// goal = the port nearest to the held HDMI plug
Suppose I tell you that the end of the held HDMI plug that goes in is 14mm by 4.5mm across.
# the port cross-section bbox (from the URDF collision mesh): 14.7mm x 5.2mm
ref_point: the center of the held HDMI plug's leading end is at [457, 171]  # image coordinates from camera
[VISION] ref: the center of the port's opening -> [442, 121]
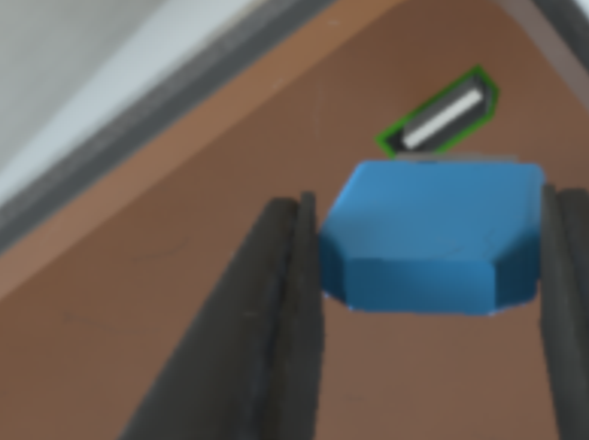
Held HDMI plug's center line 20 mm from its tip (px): [438, 228]
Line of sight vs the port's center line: 23 degrees
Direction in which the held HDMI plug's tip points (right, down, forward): [0.12, -0.24, 0.96]
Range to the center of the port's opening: 15.0 cm
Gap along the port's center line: 10.1 mm
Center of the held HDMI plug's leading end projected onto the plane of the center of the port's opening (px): [456, 136]
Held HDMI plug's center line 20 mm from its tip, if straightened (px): [462, 257]

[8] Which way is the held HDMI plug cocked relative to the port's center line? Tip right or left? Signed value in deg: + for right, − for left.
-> +6

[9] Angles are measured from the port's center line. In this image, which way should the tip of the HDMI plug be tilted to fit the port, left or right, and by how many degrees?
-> Left, 6 degrees

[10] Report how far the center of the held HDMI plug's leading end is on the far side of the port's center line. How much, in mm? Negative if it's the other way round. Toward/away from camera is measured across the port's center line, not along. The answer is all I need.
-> +2.1

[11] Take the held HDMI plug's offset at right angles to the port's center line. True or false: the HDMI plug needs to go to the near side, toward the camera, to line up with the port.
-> True

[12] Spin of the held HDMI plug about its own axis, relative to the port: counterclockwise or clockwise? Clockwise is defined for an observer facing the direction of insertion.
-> Clockwise

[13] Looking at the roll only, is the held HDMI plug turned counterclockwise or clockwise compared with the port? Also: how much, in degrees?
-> Clockwise, 36 degrees

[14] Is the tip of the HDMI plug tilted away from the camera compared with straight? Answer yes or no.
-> yes

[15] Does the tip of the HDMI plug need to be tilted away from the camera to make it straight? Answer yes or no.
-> no
